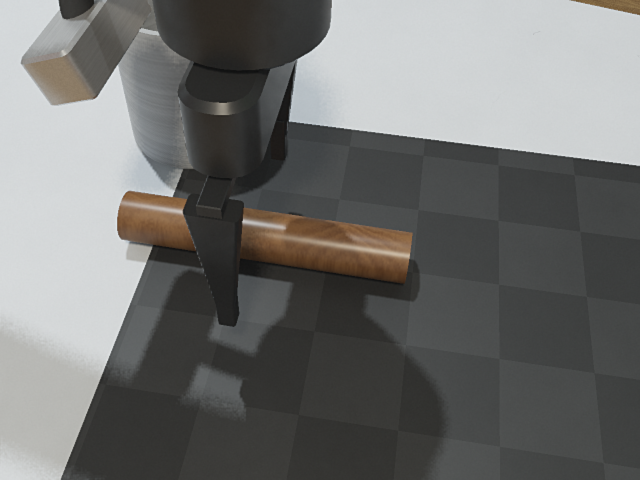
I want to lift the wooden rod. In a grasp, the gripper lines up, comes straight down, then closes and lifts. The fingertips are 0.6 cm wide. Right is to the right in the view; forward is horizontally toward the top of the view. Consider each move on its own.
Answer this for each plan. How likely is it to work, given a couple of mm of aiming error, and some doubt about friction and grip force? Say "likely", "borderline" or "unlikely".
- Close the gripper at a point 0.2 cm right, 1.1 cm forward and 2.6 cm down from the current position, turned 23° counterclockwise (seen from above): borderline
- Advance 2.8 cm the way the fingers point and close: likely
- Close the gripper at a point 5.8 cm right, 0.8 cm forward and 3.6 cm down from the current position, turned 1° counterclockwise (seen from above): likely
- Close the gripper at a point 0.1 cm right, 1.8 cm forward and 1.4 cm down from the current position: unlikely
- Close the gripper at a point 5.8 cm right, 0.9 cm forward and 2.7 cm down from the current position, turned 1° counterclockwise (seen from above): likely
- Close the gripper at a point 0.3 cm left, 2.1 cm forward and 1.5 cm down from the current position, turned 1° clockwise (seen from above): unlikely
